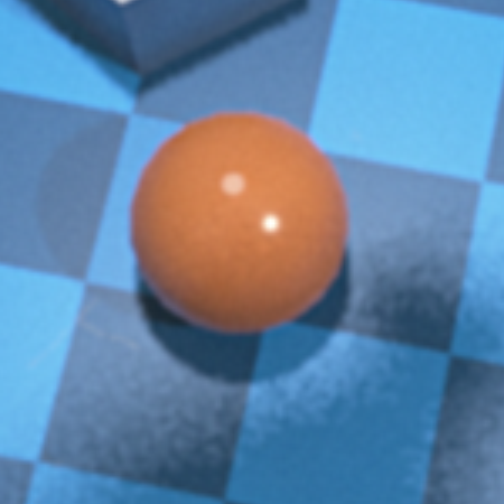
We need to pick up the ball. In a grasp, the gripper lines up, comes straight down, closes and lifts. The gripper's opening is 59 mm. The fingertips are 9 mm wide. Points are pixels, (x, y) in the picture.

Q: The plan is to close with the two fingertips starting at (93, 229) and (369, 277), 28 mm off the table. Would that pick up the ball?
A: Yes.
